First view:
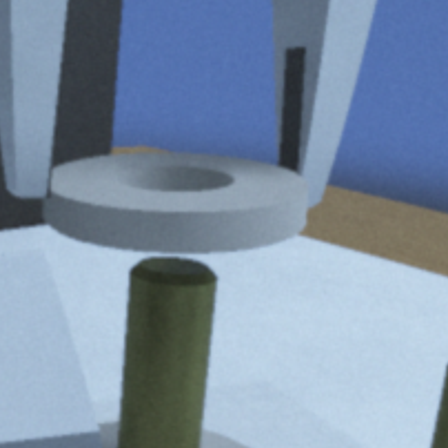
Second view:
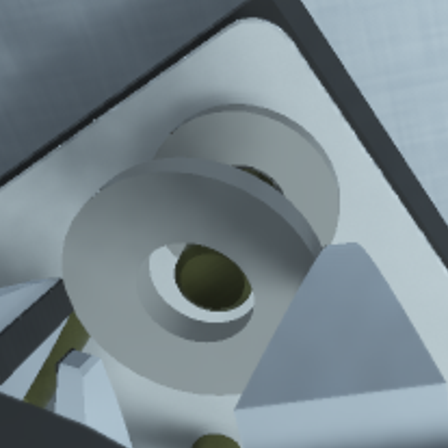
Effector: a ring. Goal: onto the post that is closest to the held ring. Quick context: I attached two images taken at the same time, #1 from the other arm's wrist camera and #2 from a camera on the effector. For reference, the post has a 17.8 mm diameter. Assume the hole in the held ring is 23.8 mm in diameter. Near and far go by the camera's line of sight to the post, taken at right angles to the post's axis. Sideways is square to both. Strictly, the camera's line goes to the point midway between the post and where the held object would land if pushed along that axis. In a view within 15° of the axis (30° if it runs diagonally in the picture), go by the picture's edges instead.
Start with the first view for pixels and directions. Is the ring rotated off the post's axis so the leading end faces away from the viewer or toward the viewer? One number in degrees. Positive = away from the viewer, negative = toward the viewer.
+4

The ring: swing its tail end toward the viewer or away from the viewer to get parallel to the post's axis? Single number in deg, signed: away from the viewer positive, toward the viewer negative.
+4

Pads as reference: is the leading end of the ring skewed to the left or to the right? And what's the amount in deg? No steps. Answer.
6 degrees right

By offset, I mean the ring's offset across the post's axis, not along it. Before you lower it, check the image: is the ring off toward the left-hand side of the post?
Yes

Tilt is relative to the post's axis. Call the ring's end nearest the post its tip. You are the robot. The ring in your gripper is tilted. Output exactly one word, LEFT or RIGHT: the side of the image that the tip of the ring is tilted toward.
RIGHT

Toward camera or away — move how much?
6.2 mm toward the camera.
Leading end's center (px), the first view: (174, 215)
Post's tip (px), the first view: (174, 264)
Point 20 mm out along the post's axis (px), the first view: (183, 165)
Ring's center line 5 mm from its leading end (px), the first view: (175, 191)
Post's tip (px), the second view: (212, 282)
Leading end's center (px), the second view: (206, 276)
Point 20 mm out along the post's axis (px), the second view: (193, 328)
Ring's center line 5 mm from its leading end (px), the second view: (199, 288)
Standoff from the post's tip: 8.8 mm
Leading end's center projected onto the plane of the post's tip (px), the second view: (214, 258)
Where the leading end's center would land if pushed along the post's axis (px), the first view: (171, 257)

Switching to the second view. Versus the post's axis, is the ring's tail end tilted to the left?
Yes

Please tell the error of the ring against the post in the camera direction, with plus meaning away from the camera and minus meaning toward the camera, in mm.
-5.9 mm

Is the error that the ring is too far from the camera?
No
